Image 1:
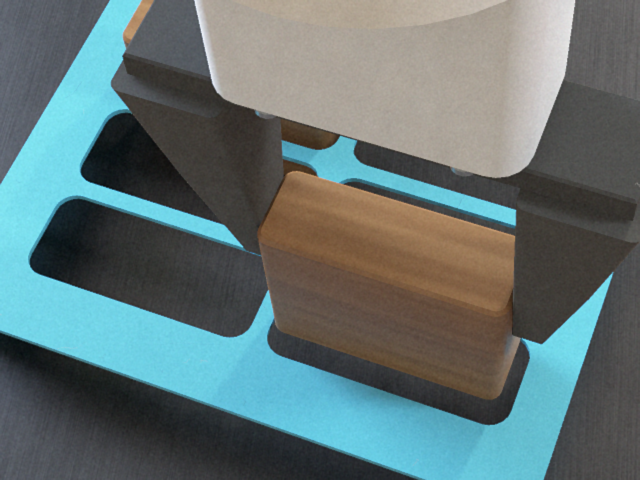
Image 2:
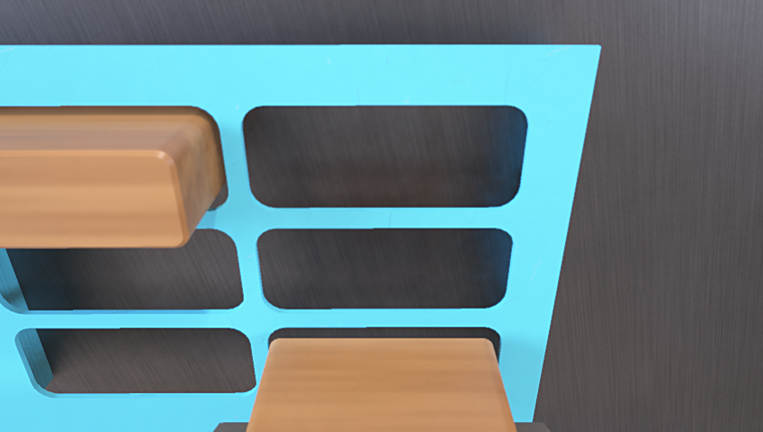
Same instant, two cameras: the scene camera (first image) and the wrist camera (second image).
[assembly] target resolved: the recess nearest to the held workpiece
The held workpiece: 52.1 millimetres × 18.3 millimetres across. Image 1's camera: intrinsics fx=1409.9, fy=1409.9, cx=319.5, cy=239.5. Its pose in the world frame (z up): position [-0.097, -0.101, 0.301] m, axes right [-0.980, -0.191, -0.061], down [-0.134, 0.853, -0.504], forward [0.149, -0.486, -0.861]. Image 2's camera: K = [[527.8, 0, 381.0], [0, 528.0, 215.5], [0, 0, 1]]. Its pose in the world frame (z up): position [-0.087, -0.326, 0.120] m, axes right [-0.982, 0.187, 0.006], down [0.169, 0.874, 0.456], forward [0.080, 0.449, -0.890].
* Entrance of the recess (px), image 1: [397, 345]
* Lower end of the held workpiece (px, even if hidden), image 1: [396, 331]
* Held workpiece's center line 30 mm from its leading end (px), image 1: [393, 264]
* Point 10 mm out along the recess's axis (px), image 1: [396, 324]
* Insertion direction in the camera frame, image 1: [0.06, 0.50, 0.86]
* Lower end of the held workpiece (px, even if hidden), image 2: [381, 365]
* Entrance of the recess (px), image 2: [384, 363]
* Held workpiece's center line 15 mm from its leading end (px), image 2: [381, 415]
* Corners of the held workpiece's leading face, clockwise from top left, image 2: [273, 338], [489, 338], [483, 391], [279, 391]
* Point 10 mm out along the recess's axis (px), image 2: [385, 393]
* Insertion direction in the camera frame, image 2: [-0.01, -0.46, 0.89]
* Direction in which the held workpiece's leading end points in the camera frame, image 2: [0.00, -0.46, 0.89]
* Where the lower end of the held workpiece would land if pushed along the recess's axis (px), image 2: [381, 357]
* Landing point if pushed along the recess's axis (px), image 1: [396, 337]
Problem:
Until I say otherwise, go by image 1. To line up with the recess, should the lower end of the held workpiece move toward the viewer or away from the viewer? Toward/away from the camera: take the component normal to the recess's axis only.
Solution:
Toward
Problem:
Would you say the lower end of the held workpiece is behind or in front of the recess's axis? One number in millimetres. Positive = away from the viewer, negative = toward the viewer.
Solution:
+2.0
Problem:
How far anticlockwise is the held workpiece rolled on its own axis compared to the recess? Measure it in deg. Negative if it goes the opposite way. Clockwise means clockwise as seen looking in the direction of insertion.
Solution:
0
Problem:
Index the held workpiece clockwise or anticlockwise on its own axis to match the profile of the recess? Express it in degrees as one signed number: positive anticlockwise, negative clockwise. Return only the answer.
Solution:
0
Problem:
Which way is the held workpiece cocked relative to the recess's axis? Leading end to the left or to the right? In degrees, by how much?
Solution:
0 degrees
